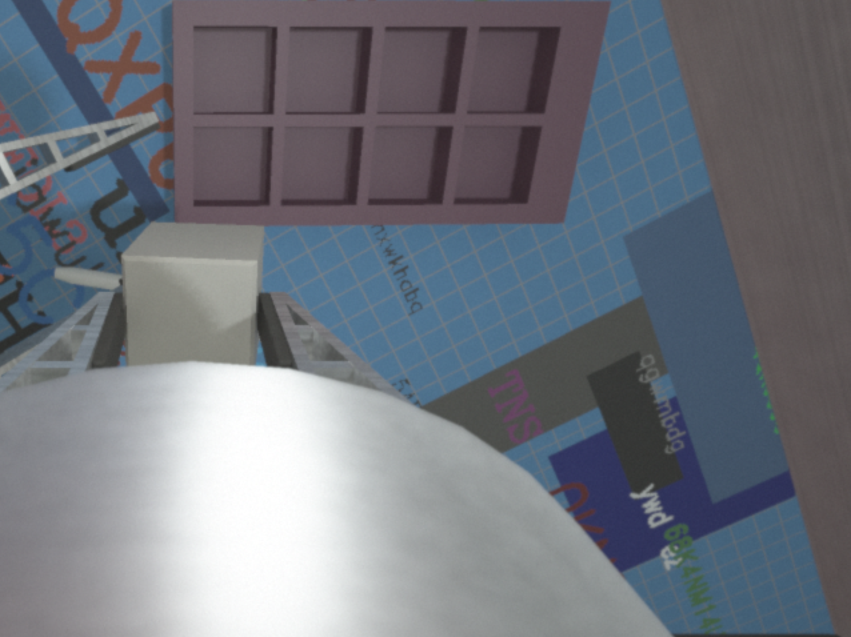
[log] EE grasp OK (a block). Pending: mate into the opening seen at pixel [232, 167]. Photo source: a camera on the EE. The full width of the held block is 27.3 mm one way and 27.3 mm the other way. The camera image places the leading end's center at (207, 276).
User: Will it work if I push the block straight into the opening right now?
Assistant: Not yet. Swing the block's rear end 10.6 degrees right, pivoting on its leading end. Shift the block 14.6 mm right and 14.0 mm up in the image. Then guide it straight in.
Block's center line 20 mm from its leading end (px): (196, 304)
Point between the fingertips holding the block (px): (192, 310)

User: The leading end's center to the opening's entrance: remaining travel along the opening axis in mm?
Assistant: Unclear when looking along the axis: probably 72 to 98 mm. A side view would settle it.
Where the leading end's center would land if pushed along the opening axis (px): (192, 205)
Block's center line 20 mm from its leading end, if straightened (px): (212, 304)
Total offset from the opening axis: 20.2 mm
